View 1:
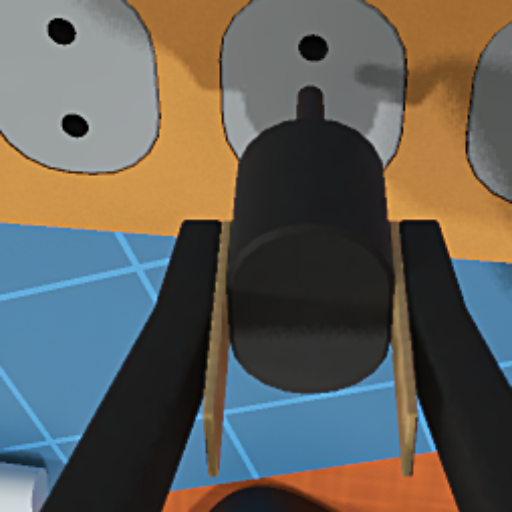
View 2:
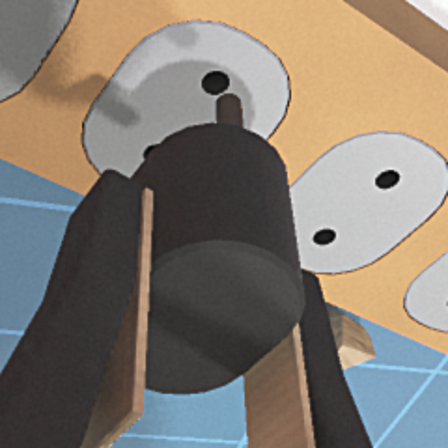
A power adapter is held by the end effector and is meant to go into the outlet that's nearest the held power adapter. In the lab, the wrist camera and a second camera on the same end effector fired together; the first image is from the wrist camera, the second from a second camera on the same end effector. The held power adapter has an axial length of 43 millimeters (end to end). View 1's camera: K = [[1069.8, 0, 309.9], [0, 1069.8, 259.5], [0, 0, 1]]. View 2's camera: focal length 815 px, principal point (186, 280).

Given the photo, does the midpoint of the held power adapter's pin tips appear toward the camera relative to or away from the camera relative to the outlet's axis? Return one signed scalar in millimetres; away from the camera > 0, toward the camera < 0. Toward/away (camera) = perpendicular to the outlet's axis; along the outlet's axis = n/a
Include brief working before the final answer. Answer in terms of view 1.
View 1: leading end at (310, 144), outlet at (312, 97)
View 2: leading end at (196, 142), outlet at (184, 120)
Let g be the gap along the axis, d the offset away from view 1's camera, and s the offset to the right in view 1
s ≈ 1.3 mm
In view 1 it looks 7.8 mm out along the axis: 0.51 g + 0.86 d - 0.01 s = 7.8
In view 2 it looks 4.0 mm out along the axis: 0.61 g - 0.52 d - 0.61 s = 4.0
Solving: g = 10.4 mm, d = 2.9 mm
Final answer: 2.9

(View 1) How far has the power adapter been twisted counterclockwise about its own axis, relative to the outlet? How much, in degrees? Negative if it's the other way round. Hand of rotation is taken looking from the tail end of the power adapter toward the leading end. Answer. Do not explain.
1

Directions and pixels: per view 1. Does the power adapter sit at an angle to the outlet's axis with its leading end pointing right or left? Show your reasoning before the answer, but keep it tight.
Leading end at (310, 144)
30 mm back along its center line: (310, 256)
If it were straight, that would be at (289, 254)
The difference has a component of 21.1 px right
At about 6.76 px/mm, that's 21.1 / 6.76 = 3.1 mm
Its tail end leans asin(3.1 / 30) = 6° that way, so its leading end points left
Final answer: Left
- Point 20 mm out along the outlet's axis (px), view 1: (299, 160)
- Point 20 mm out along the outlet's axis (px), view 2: (194, 193)
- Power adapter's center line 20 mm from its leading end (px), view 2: (197, 216)
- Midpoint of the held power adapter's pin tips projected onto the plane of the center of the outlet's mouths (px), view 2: (190, 106)
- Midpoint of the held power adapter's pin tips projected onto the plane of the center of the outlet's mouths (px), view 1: (316, 112)
